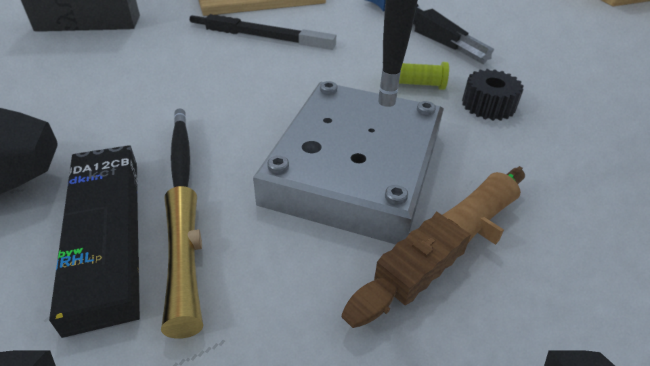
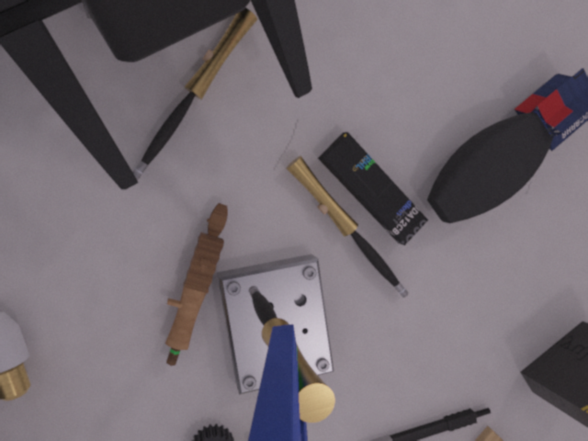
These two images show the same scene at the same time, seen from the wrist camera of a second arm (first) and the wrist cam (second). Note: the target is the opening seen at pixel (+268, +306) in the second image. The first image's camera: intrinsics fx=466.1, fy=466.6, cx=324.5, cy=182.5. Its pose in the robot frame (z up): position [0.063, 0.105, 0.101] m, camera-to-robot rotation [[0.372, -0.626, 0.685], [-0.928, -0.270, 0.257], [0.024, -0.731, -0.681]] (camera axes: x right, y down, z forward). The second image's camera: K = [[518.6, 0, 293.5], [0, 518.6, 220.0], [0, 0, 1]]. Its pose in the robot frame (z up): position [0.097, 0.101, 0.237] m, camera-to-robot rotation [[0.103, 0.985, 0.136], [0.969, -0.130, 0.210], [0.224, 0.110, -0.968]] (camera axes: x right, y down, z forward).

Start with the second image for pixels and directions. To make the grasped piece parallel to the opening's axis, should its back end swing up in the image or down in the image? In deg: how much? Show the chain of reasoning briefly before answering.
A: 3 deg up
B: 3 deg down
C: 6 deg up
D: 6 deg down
Tip at (253, 290)
50 mm back along its center line: (280, 340)
If it were straight, that would be at (279, 332)
The difference has a component of 8.1 px down in the image
At about 3.37 px/mm, that's 8.1 / 3.37 = 2.4 mm
Its back end leans asin(2.4 / 50) = 3° that way, so its tip points up in the image
So: A

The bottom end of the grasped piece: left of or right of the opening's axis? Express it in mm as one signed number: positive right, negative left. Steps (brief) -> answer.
Tip at (253, 290), opening at (268, 306)
Gap along the axis ≈ 32.5 mm
Pushed straight in, it lands at (242, 272)
Its miss has a component of 26.2 px left
Scale that way ≈ 2.23 px/mm
Offset = 26.2 / 2.23 = 11.7 mm
So: -11.7

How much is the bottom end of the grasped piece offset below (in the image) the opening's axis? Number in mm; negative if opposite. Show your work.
Tip at (253, 290), opening at (268, 306)
Gap along the axis ≈ 32.5 mm
Pushed straight in, it lands at (242, 272)
Its miss has a component of 35.7 px up in the image
Scale that way ≈ 2.2 px/mm
Offset = 35.7 / 2.2 = 16.2 mm
So: -16.2
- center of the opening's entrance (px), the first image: (358, 158)
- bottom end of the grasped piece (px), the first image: (386, 102)
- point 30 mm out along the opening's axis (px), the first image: (367, 66)
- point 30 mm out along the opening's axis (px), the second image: (282, 327)
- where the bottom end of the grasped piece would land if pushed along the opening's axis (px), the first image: (372, 206)

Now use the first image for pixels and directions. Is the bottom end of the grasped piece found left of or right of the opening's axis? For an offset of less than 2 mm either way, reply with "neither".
right

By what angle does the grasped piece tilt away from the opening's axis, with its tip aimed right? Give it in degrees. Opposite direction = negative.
-1
